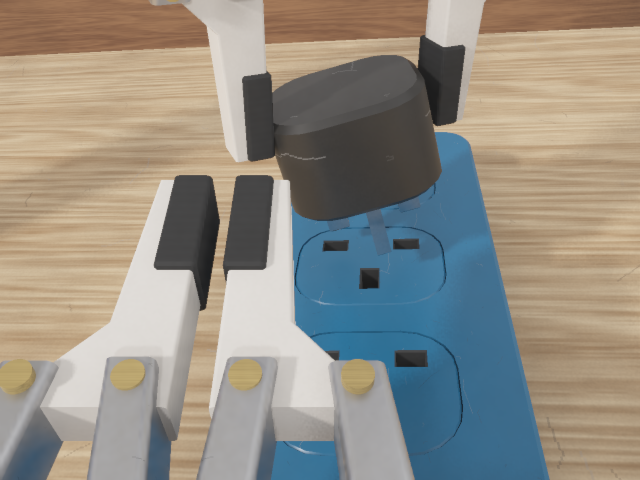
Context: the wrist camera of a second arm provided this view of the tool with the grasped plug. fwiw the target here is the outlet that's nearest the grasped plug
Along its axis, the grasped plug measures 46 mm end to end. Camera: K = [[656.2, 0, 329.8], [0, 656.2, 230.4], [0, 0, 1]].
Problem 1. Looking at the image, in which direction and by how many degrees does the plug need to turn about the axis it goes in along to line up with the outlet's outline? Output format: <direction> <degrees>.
clockwise 9.1

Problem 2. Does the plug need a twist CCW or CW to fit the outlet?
It needs a 9.1° twist CW.

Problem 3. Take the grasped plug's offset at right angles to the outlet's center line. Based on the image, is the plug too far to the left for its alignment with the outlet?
No

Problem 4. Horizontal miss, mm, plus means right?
3.1 mm

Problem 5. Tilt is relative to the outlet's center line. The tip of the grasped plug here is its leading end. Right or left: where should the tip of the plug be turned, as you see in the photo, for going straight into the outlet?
left
